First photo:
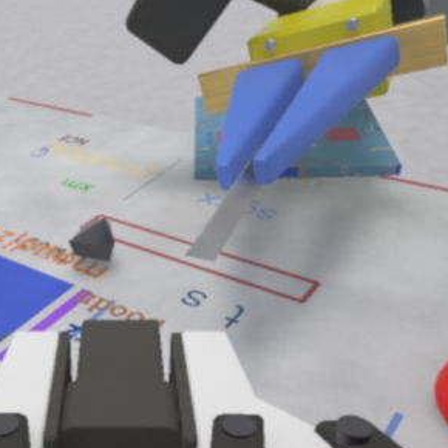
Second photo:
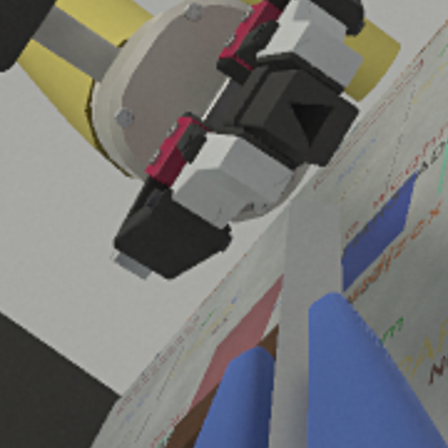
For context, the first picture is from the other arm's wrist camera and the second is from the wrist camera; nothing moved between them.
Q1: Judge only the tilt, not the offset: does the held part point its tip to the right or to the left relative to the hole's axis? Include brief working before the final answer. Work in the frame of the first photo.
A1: Tip at (199, 250)
50 mm back along its center line: (249, 174)
If it were straight, that would be at (182, 185)
The difference has a component of 66.3 px to the right
At about 3.31 px/mm, that's 66.3 / 3.31 = 20.0 mm
Its rear end leans asin(20.0 / 50) = 24° that way, so its tip points to the left
So: Left
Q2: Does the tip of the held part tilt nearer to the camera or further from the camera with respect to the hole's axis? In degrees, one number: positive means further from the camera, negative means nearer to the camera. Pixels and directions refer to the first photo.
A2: 2
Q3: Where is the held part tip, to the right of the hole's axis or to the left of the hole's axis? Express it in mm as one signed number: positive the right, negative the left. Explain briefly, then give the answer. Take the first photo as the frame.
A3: Tip at (199, 250), hole at (120, 356)
Gap along the axis ≈ 43.0 mm
Pushed straight in, it lands at (223, 343)
Its miss has a component of 103.9 px to the right
Scale that way ≈ 5.3 px/mm
Offset = 103.9 / 5.3 = 19.6 mm
So: 19.6
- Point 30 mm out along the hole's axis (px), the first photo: (120, 285)
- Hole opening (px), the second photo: (312, 118)
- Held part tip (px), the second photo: (313, 214)
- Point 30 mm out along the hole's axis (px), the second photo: (361, 121)
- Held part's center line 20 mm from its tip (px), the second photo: (311, 269)
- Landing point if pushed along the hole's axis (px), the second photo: (250, 191)
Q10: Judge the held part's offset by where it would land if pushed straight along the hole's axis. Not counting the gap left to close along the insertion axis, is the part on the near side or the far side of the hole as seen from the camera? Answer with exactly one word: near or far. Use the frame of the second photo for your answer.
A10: near
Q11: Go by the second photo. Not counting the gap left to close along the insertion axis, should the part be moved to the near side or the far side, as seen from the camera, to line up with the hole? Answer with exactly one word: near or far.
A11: far
